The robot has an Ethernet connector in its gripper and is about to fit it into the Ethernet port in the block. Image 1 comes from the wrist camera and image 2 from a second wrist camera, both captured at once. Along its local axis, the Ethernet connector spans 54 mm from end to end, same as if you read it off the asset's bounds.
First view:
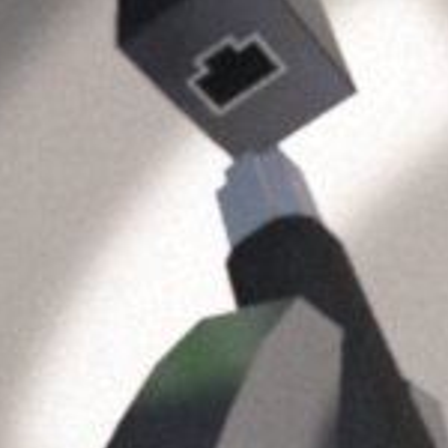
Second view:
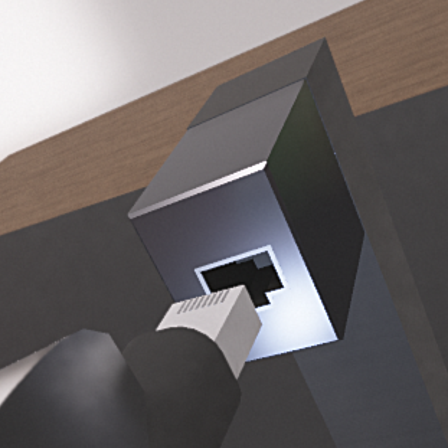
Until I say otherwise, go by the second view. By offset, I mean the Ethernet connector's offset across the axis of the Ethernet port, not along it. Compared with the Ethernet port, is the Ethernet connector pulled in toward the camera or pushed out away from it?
Pulled in

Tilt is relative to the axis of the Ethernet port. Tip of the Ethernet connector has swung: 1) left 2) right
2

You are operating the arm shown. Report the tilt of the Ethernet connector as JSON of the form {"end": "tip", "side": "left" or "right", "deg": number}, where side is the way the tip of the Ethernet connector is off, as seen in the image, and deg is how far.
{"end": "tip", "side": "right", "deg": 3}

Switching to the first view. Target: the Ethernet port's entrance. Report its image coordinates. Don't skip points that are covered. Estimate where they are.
(236,75)

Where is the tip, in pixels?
(258,179)

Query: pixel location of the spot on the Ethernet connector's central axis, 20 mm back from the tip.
(294,284)

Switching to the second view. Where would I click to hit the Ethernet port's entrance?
(241,279)

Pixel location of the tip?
(217,313)

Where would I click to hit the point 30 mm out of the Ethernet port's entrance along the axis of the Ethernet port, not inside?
(195,391)

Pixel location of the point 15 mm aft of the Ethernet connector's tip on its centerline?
(183,374)

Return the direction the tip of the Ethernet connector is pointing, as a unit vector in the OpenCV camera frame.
[0.38, -0.60, 0.71]

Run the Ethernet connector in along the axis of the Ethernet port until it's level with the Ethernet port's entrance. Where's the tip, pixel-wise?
(244,251)

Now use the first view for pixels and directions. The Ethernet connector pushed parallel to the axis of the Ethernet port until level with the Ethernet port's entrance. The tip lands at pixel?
(240,102)
